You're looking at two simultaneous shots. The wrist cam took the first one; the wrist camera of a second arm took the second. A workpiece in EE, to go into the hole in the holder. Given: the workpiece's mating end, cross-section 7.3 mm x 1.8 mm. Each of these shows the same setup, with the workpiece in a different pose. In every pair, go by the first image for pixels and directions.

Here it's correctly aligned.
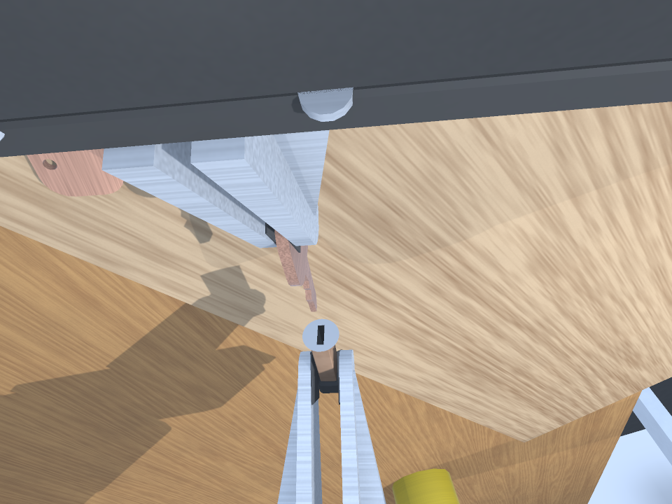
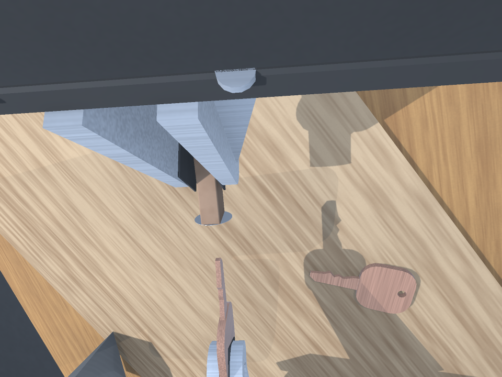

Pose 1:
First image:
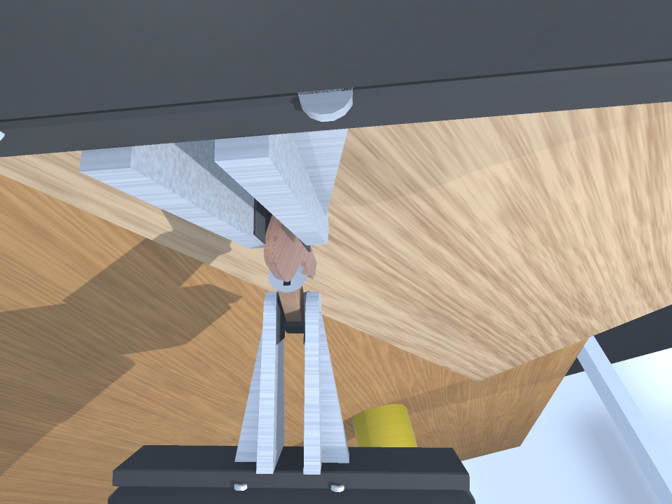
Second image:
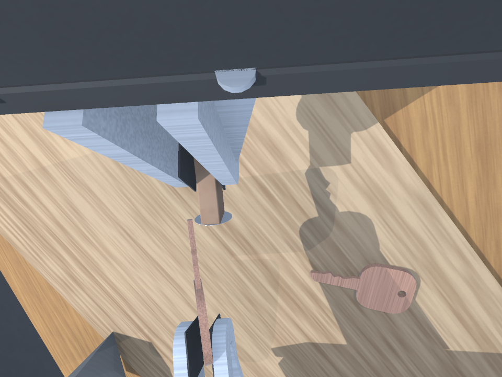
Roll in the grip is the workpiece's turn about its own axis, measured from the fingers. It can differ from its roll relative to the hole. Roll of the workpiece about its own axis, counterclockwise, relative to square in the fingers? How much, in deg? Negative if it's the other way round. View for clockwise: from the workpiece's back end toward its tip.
-18.1
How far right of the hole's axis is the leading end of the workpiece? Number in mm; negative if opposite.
8.3
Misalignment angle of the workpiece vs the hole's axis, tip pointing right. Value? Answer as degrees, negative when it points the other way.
5.5

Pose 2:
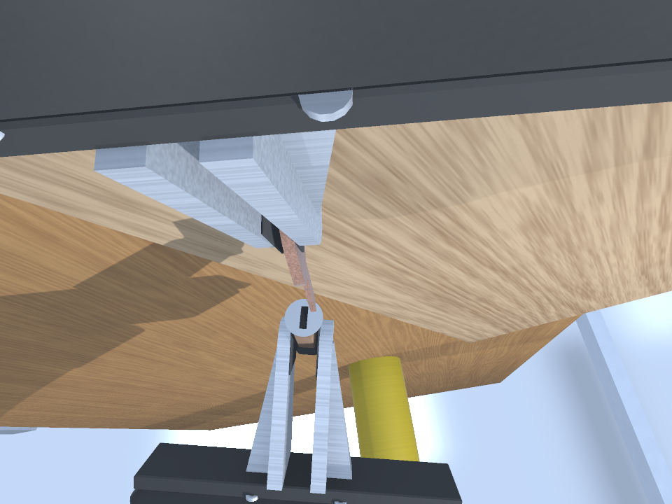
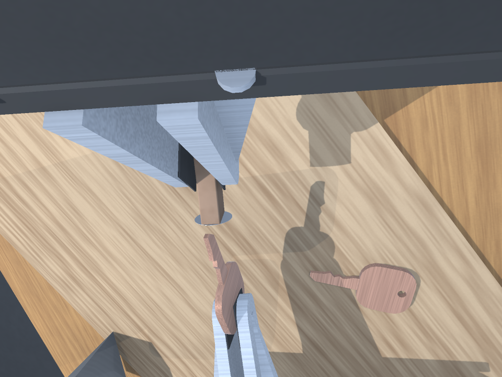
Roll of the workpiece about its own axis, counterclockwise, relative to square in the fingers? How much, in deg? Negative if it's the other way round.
7.0
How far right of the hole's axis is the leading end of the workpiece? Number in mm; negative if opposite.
3.6
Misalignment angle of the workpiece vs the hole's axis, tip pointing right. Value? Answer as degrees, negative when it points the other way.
6.3

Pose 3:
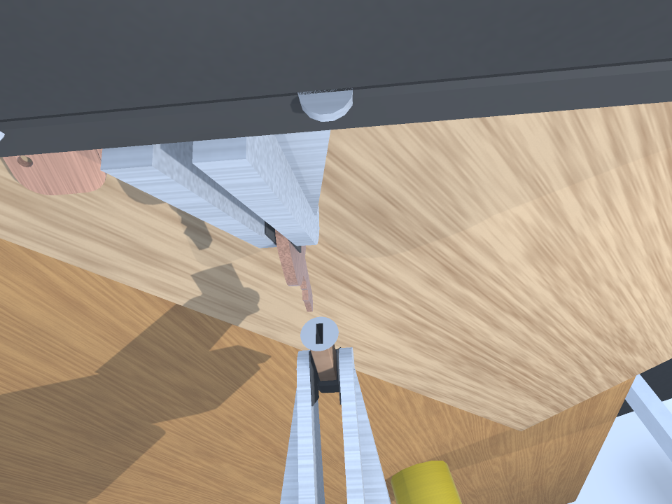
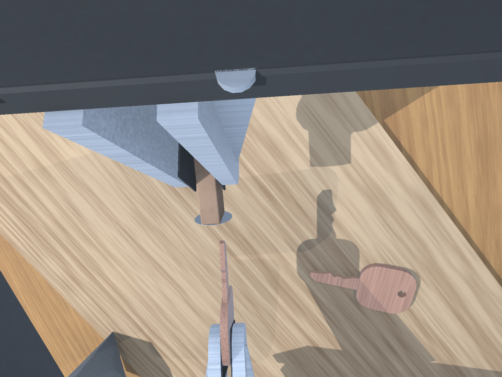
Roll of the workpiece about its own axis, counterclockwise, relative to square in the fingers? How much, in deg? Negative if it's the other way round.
0.0
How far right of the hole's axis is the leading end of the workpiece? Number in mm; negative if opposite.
-0.9
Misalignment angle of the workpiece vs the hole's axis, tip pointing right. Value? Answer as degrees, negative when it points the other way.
-2.0

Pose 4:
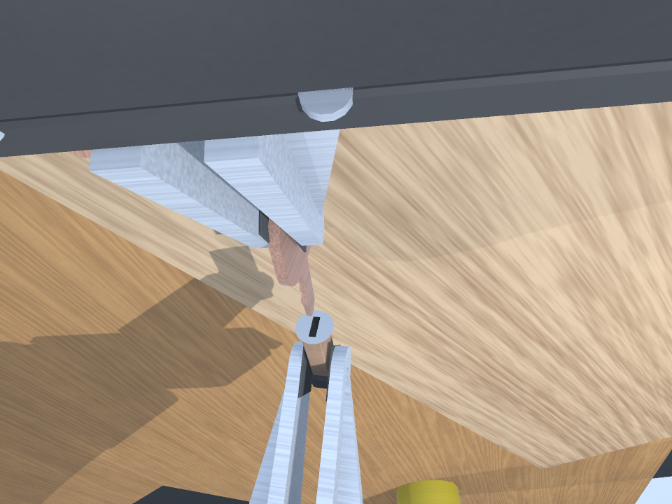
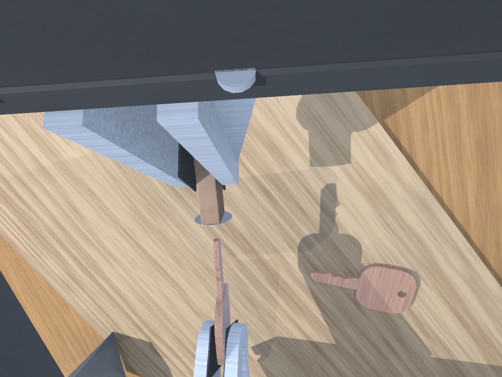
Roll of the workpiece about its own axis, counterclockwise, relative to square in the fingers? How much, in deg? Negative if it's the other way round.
-10.7
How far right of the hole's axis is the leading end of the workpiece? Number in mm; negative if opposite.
-0.2
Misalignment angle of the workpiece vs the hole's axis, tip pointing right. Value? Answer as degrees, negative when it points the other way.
-2.6
